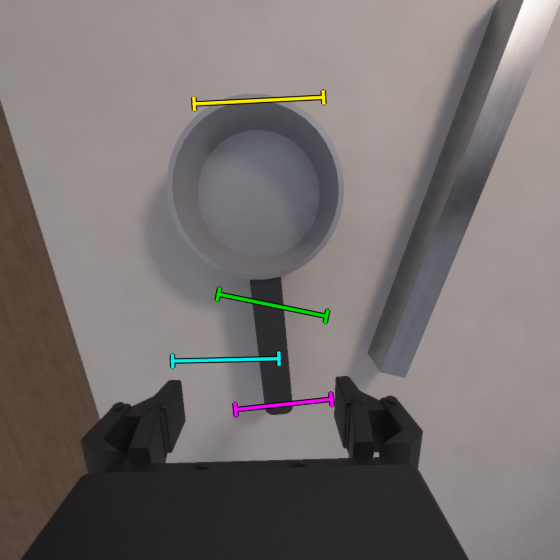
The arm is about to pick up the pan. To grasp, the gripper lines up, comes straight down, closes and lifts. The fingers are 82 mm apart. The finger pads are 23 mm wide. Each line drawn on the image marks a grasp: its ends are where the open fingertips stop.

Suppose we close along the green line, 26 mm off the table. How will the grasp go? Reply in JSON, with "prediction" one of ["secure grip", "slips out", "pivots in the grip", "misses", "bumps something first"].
{"prediction": "secure grip"}
